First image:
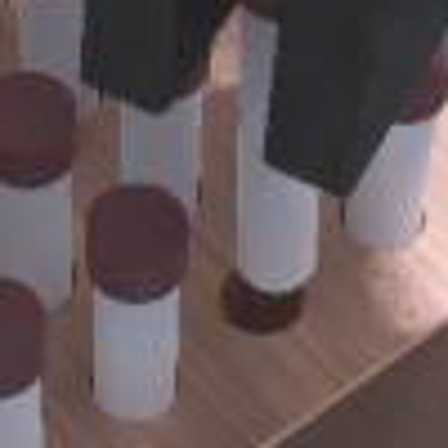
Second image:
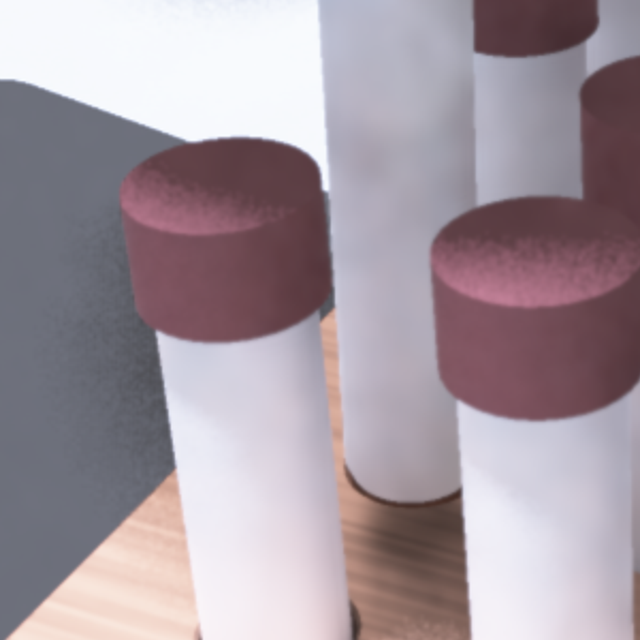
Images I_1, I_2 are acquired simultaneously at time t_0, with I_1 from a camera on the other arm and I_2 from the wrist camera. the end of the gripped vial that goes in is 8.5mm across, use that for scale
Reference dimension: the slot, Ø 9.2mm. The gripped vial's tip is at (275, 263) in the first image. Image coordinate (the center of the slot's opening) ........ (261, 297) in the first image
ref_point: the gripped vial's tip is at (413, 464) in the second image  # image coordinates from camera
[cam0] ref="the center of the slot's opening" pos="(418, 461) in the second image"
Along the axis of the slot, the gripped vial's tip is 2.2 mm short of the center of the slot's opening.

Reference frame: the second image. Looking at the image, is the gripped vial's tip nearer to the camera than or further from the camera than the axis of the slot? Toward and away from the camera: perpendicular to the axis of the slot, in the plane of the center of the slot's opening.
nearer
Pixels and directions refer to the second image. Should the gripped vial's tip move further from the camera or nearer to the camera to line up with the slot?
further
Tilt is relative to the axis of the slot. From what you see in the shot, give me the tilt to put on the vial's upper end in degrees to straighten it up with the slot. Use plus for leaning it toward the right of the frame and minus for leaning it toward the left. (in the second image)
-2°
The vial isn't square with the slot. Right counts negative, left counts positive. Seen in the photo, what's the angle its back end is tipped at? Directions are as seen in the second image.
-2°
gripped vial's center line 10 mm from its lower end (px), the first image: (277, 209)
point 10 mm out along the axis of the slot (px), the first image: (265, 245)
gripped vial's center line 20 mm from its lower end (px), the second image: (402, 183)
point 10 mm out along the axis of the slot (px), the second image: (408, 330)
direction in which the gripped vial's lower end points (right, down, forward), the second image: [0.00, 0.87, 0.49]
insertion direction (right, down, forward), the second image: [0.04, 0.87, 0.49]
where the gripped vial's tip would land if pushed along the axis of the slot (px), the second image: (415, 493)
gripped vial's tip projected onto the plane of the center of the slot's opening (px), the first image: (274, 274)
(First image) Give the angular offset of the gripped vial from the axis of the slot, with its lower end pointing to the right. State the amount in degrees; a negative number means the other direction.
2
